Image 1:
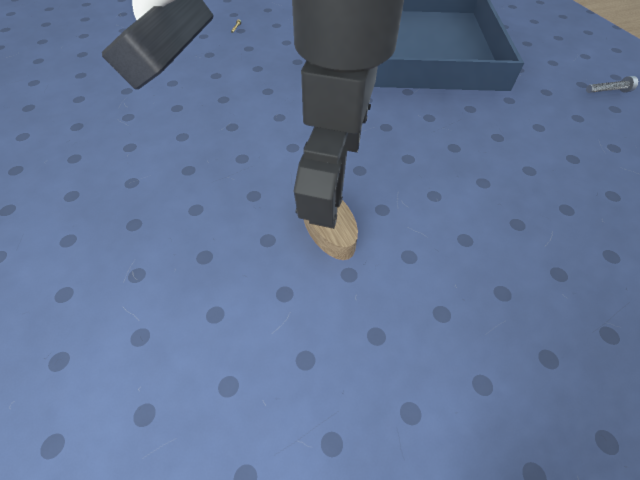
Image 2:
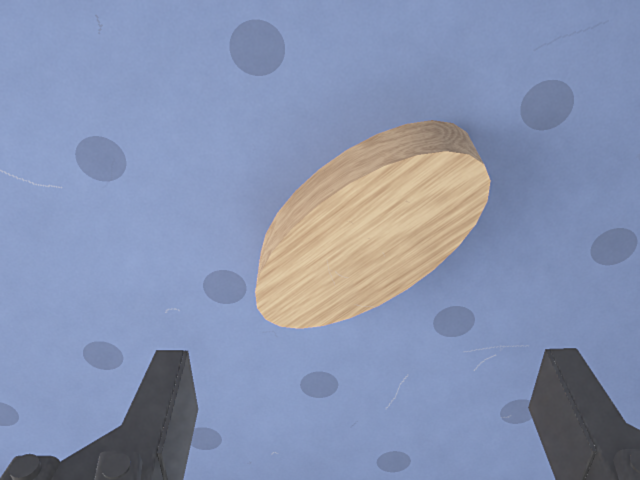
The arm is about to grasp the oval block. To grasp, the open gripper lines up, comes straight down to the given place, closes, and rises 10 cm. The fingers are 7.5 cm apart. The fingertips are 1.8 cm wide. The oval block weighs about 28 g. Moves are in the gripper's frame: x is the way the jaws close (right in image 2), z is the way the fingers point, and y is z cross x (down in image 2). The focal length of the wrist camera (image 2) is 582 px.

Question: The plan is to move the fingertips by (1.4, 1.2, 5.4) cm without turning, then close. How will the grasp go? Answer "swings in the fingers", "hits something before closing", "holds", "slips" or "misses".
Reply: hits something before closing
